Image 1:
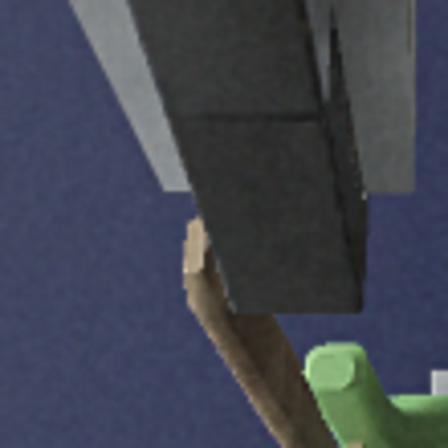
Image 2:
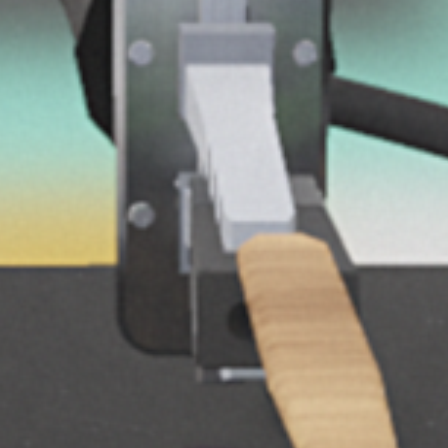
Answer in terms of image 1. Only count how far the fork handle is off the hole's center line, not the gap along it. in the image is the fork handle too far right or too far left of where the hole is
too far left
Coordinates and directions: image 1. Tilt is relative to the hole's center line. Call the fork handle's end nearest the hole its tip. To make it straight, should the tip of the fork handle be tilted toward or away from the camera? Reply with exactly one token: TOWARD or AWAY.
TOWARD
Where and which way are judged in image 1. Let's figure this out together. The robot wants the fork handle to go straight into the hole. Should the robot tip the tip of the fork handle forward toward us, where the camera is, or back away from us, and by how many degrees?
Forward toward us, 5 degrees.
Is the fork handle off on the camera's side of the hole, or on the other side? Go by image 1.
the other side
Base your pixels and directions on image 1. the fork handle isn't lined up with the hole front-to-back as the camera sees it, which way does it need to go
forward, toward the camera
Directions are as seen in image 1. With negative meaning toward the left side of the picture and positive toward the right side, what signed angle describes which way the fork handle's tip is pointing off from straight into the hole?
-7°
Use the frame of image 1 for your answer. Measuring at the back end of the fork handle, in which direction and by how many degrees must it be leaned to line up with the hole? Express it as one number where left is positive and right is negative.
+7°
